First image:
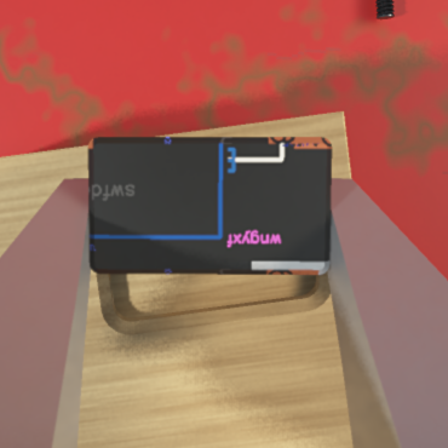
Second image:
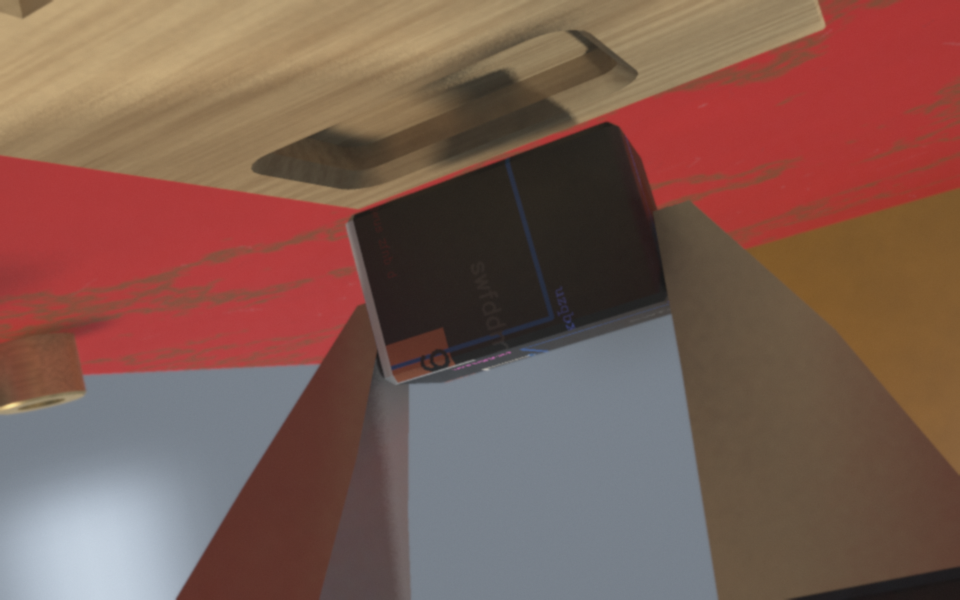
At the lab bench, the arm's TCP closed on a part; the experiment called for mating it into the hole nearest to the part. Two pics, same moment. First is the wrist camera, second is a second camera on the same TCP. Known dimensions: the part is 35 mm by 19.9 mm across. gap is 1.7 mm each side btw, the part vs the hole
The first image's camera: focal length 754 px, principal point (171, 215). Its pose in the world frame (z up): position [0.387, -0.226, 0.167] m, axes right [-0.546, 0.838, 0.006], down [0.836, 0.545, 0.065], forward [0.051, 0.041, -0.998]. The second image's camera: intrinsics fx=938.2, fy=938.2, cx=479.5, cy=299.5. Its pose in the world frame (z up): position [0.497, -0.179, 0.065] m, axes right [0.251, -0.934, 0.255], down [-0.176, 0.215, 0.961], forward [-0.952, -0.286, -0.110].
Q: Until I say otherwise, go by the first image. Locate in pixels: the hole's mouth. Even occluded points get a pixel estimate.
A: (210, 248)

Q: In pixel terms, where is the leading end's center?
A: (205, 195)

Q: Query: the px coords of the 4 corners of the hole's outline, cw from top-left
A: (96, 198), (308, 170), (323, 298), (114, 326)

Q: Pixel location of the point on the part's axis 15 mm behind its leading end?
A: (208, 203)

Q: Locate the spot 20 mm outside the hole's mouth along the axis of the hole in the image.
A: (218, 262)

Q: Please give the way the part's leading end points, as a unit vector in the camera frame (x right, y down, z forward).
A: [0.02, -0.11, 0.99]

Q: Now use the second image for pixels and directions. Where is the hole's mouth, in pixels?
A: (447, 122)

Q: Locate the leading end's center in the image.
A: (496, 184)

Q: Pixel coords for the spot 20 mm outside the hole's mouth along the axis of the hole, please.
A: (491, 287)

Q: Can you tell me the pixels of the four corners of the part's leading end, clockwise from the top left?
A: (349, 216), (608, 120), (633, 155), (406, 236)

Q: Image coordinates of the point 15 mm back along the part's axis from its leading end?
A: (528, 298)

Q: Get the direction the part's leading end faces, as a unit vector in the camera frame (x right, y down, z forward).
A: [-0.26, -0.95, 0.16]

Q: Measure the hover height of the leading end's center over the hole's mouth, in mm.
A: 6.5

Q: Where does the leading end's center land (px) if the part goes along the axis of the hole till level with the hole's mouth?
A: (482, 135)

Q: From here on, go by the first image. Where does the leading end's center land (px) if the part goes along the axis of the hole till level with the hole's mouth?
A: (203, 193)

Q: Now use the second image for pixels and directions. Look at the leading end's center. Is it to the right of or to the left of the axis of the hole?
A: right

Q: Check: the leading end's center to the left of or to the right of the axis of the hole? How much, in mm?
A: 3.8 mm right

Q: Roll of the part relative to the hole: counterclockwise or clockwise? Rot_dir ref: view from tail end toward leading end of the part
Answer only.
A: clockwise

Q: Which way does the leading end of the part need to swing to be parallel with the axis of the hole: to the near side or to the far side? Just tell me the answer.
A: near side

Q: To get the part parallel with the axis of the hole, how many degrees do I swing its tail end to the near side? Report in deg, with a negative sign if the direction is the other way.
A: -3

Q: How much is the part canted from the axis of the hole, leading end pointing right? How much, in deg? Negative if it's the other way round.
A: -1

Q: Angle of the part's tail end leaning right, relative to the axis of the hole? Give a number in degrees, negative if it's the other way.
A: 1

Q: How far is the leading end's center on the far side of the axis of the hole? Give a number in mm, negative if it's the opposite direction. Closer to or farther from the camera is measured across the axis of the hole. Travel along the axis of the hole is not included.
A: 9.3

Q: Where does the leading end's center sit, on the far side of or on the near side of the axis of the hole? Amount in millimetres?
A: 9.3 mm to the far side
